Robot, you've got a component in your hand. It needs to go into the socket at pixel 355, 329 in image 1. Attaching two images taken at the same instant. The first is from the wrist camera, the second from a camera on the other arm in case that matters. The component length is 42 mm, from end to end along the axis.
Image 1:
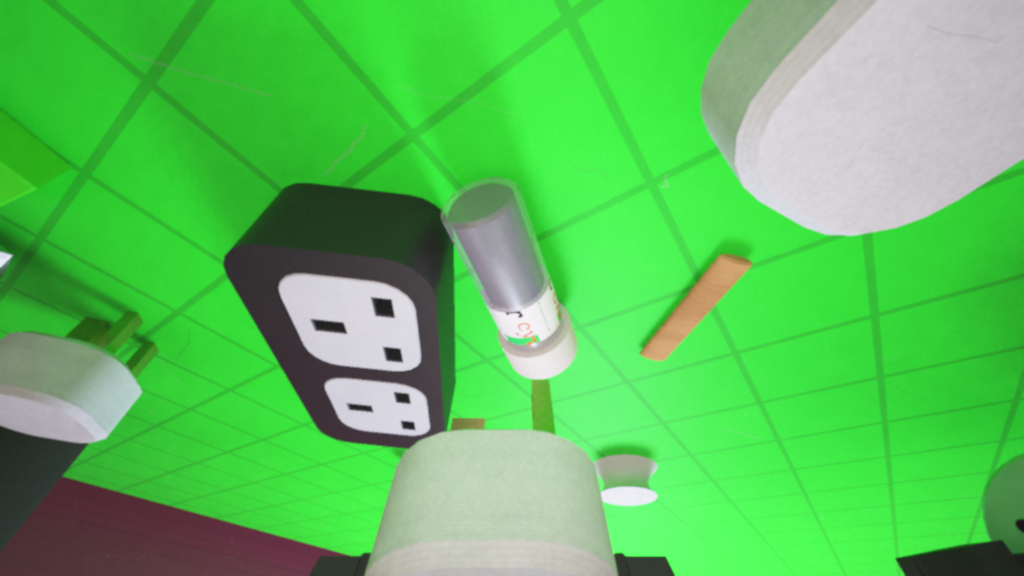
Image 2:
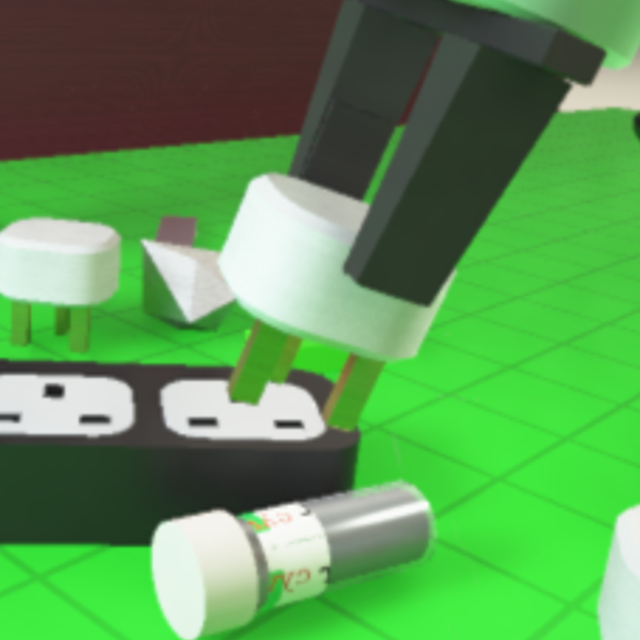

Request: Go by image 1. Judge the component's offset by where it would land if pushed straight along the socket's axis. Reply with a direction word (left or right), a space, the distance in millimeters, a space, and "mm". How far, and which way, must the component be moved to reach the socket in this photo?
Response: left 42.6 mm

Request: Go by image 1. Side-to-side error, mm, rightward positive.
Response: 42.6 mm

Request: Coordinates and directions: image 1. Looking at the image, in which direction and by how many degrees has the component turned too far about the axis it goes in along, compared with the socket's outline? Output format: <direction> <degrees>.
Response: counterclockwise 6

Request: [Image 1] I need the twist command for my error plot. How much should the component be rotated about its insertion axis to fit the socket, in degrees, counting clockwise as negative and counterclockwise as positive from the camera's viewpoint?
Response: -6°

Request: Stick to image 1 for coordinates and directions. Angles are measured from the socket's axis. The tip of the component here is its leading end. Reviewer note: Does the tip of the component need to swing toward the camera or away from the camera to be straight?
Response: The tip needs to swing 17° toward the camera.

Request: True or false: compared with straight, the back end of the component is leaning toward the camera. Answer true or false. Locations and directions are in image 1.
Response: true
